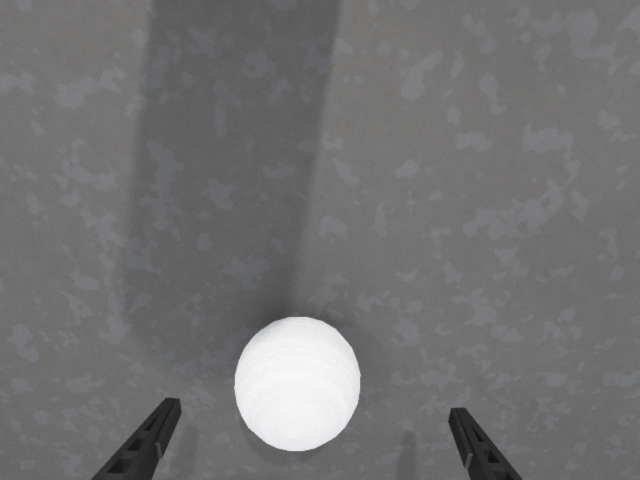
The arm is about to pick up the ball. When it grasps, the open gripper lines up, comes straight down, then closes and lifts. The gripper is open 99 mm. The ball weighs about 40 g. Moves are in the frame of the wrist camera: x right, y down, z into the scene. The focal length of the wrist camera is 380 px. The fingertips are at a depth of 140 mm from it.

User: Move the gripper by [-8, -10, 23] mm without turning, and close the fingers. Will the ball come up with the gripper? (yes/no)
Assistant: yes

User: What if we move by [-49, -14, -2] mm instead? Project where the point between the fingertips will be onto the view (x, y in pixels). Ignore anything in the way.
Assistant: [179, 372]

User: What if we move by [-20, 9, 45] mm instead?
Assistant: [275, 387]

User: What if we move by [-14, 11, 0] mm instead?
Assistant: [277, 438]

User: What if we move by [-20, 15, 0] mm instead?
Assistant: [260, 450]
